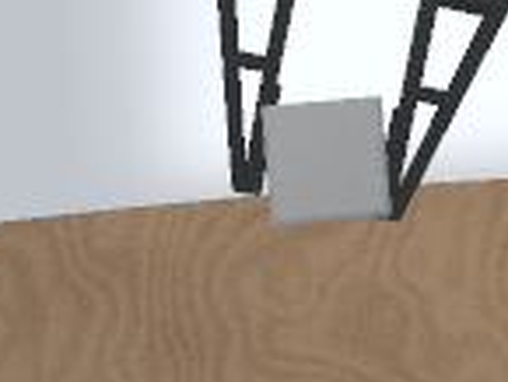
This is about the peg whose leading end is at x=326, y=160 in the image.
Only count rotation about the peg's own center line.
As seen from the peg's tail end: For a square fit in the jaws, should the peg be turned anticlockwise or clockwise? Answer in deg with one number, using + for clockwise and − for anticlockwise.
-16
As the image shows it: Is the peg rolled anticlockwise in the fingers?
Yes
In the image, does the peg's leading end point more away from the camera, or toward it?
Toward
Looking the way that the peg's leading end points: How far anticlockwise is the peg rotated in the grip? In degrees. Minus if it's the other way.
-16
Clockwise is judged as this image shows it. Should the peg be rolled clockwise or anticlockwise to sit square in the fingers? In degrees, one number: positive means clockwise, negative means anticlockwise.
16
